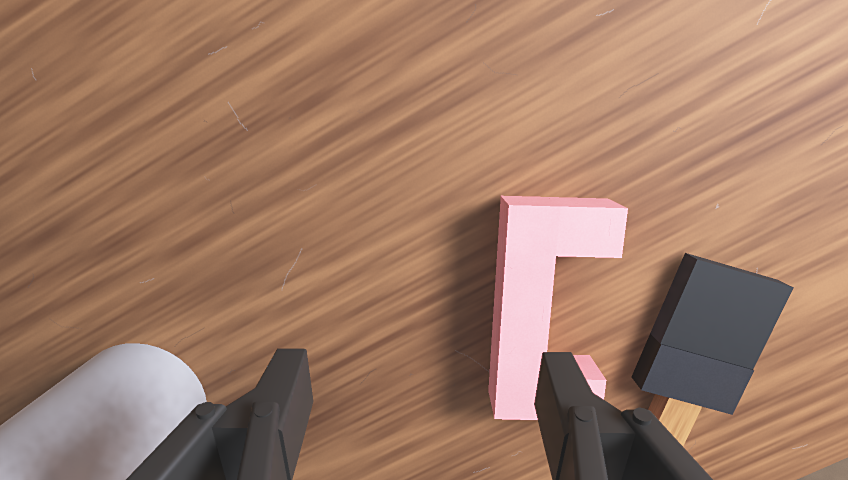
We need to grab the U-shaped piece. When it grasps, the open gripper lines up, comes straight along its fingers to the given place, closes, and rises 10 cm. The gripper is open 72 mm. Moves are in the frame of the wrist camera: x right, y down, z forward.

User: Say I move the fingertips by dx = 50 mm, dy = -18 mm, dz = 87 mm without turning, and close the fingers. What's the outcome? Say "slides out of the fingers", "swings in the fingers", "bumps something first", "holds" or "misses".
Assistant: holds

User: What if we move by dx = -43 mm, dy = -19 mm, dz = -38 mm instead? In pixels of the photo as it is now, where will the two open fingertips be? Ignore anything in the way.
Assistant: (97, 338) and (394, 342)
